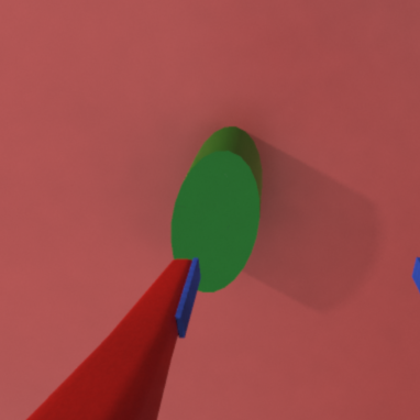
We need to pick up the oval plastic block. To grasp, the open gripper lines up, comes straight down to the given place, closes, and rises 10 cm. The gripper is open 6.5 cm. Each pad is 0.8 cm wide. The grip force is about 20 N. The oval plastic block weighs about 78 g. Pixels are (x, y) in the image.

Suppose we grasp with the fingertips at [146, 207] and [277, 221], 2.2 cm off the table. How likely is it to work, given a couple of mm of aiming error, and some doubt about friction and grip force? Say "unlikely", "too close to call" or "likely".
likely
